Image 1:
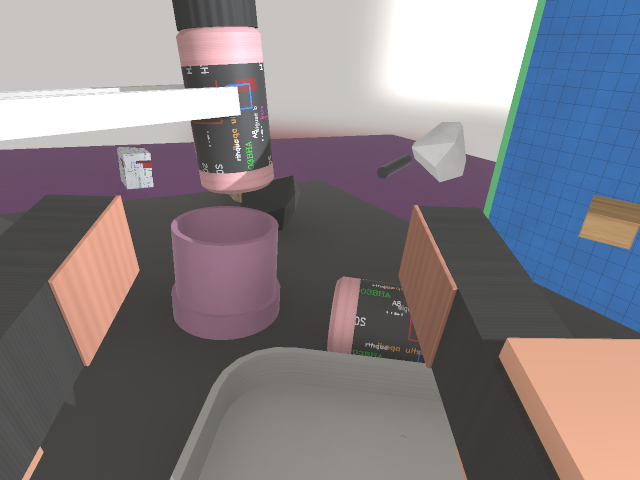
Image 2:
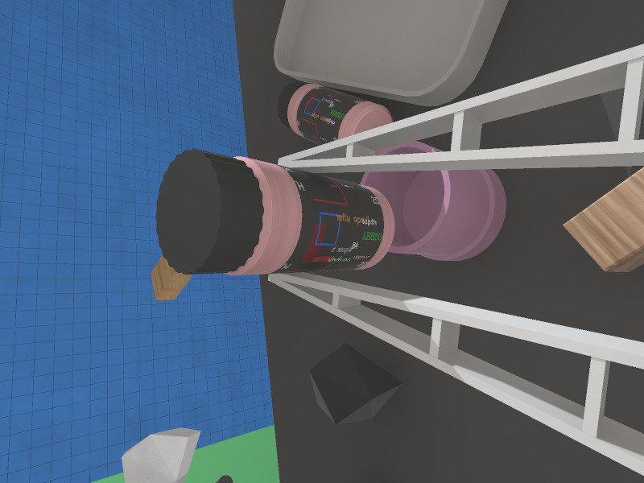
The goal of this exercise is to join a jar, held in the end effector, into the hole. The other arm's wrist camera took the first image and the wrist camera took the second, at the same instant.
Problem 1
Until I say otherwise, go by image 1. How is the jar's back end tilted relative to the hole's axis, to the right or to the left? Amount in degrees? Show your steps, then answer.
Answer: Leading end at (238, 184)
50 mm back along its center line: (222, 63)
If it were straight, that would be at (237, 64)
The difference has a component of 15.2 px to the left
At about 2.55 px/mm, that's 15.2 / 2.55 = 6.0 mm
Its back end leans asin(6.0 / 50) = 7° that way, so its leading end points to the right
So: Left, 7°

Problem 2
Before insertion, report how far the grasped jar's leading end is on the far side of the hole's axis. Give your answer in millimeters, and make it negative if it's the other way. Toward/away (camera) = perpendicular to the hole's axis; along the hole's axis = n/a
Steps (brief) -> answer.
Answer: Image 1: leading end at (238, 184), hole at (226, 223)
Image 2: leading end at (361, 227), hole at (398, 197)
Let g be the gap along the axis, d the offset away from image 1's camera, and s the offset to the right in image 1
s ≈ 5.7 mm
In image 1 it looks 17.9 mm out along the axis: 0.93 g + 0.38 d - 0.01 s = 17.9
In image 2 it looks 14.8 mm across the axis (down is positive): 0.99 d + 0.14 s = 14.8
Solving: g = 13.5 mm, d = 14.1 mm
So: +14.1

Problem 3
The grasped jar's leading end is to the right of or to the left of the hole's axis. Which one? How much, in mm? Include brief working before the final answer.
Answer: Leading end at (238, 184), hole at (226, 223)
Gap along the axis ≈ 13.6 mm
Pushed straight in, it lands at (238, 212)
Its miss has a component of 12.9 px to the right
Scale that way ≈ 2.27 px/mm
Offset = 12.9 / 2.27 = 5.7 mm
So: Right, 5.7 mm
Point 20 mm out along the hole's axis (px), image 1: (225, 178)
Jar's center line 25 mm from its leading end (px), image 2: (318, 223)
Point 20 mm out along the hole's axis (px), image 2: (365, 189)
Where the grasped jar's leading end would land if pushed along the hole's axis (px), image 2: (383, 230)

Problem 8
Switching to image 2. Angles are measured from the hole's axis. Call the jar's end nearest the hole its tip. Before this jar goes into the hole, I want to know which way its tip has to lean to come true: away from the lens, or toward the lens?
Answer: Toward the lens
